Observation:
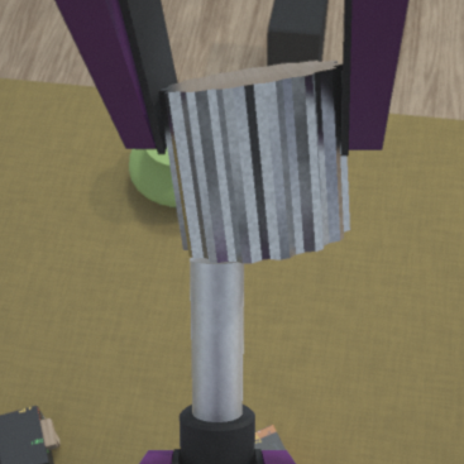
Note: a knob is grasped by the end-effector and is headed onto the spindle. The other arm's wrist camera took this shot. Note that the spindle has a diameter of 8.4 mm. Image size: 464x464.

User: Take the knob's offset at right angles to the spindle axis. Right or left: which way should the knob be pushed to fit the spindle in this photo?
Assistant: It should be pushed to the left.
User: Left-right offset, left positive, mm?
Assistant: -7.1 mm
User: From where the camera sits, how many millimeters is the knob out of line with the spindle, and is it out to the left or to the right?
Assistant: 7.1 mm, to the right
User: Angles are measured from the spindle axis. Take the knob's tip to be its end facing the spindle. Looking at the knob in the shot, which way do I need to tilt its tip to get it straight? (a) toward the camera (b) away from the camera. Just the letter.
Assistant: a
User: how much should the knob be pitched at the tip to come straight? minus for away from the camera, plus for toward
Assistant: +6°
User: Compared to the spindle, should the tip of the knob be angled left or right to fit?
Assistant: Left.
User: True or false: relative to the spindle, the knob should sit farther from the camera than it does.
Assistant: True
